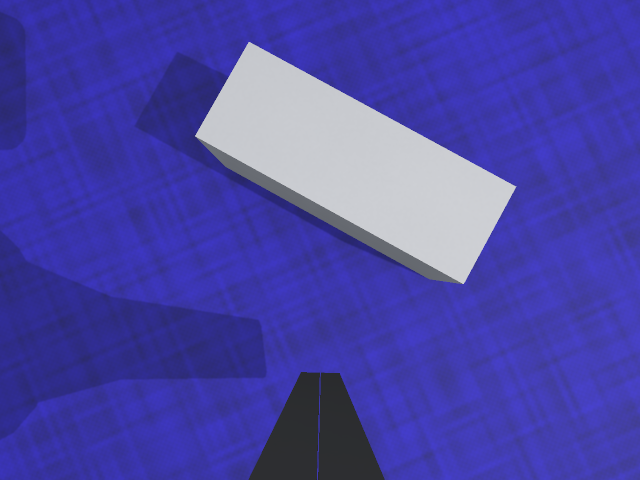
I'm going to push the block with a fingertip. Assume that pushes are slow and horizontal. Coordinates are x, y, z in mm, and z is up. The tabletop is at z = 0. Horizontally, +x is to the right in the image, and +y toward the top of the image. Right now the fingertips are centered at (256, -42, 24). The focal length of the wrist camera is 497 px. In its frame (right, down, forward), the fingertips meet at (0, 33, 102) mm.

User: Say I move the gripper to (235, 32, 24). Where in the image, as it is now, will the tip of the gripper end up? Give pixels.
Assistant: (219, 47)

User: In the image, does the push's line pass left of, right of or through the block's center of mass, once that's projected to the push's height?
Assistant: Left of it

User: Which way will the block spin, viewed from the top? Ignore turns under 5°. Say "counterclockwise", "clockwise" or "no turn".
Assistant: clockwise
